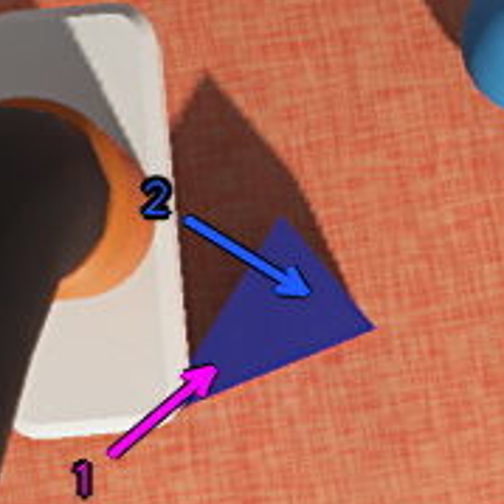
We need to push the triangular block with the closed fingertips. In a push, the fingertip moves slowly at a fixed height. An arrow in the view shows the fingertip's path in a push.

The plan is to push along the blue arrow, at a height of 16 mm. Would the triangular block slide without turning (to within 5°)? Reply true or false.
false
